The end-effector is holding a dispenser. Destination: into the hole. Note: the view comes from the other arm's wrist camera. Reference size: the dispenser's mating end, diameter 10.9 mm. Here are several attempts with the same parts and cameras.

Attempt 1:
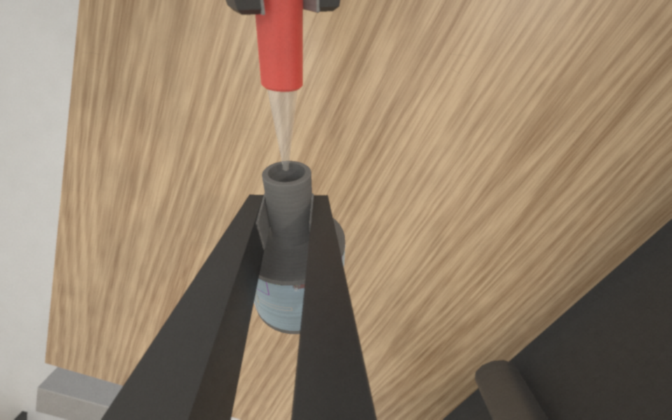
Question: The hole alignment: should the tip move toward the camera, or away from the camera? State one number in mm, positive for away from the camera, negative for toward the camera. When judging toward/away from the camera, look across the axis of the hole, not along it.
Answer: -1.8

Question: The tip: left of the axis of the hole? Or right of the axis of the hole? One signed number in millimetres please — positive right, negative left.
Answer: -0.2
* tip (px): (285, 169)
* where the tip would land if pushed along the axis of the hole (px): (285, 170)

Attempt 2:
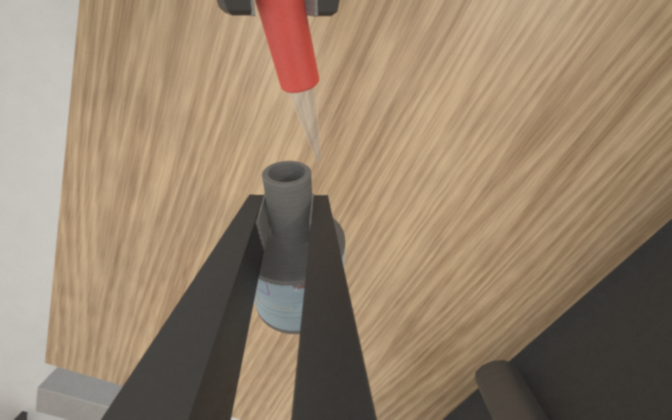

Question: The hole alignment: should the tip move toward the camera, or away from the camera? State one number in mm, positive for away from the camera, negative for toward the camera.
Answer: -8.0

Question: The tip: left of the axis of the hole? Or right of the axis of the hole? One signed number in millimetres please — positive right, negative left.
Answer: 14.4
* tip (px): (319, 160)
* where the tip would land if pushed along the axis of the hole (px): (319, 161)

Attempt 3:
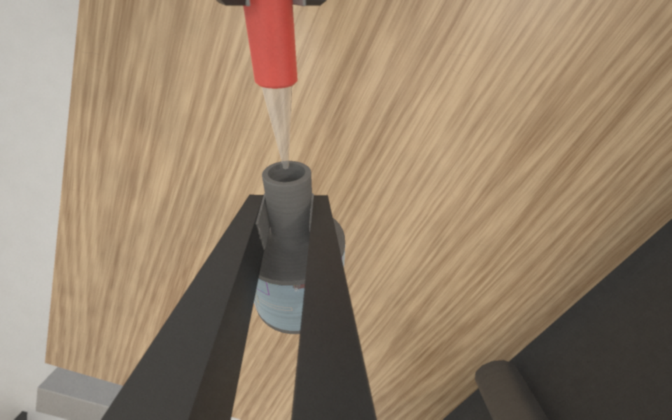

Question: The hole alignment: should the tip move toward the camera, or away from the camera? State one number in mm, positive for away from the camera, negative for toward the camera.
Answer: -0.7

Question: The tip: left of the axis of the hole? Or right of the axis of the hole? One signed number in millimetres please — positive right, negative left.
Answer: -0.1
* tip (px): (285, 167)
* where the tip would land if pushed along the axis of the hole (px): (286, 171)

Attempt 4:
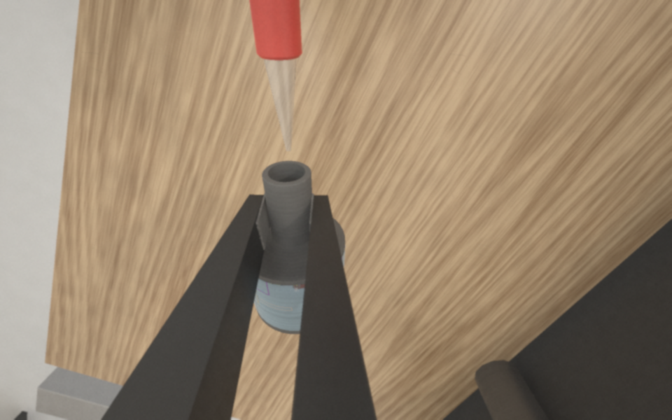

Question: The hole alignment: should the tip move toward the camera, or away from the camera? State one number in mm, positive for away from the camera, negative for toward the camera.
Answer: 0.4

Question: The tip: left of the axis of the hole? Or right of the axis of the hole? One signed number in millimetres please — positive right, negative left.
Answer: 1.7
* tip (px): (288, 150)
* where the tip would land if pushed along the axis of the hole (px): (290, 172)

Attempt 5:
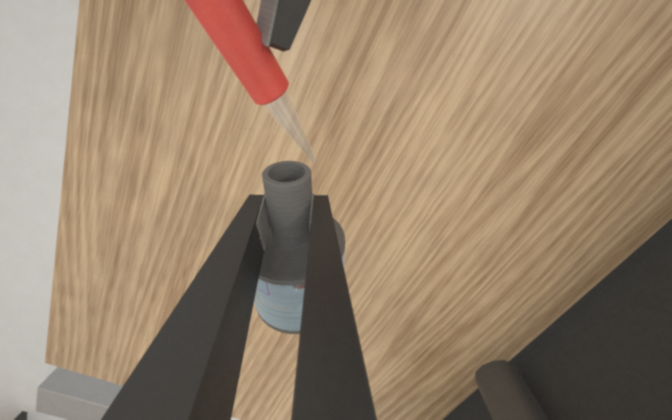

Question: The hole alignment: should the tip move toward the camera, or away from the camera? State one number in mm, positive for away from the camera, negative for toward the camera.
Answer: -7.8

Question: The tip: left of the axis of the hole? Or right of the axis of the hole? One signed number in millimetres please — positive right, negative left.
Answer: 12.2
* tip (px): (314, 160)
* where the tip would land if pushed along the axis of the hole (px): (314, 161)

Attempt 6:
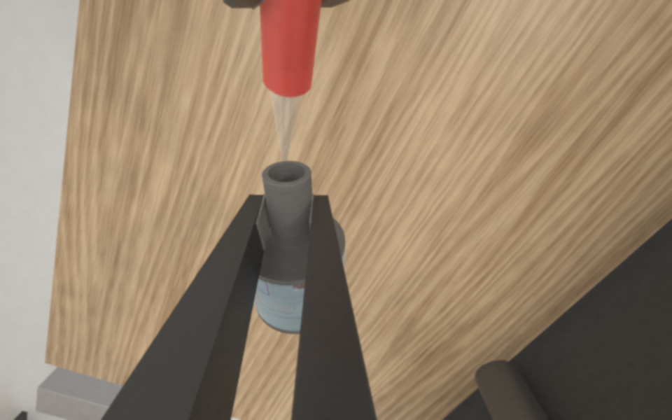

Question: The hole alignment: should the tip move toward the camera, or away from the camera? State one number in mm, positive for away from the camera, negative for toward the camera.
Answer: 1.6

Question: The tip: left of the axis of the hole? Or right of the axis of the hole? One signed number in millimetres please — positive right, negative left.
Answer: -0.3
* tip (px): (284, 159)
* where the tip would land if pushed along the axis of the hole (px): (286, 174)

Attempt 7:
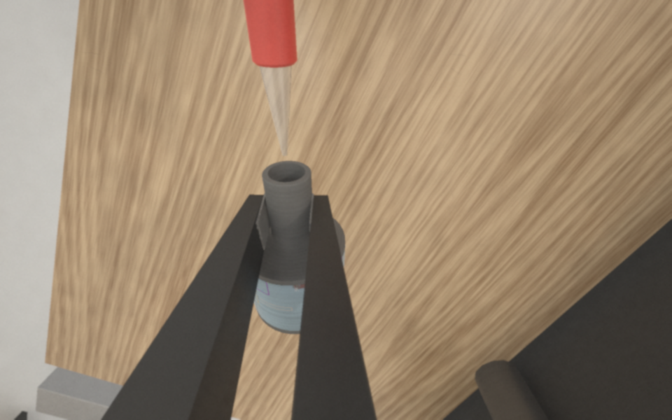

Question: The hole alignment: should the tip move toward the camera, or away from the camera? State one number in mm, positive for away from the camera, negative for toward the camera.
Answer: 0.0

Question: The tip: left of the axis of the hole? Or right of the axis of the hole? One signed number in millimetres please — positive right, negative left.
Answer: 0.0
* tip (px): (284, 154)
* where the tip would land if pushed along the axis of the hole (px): (286, 172)
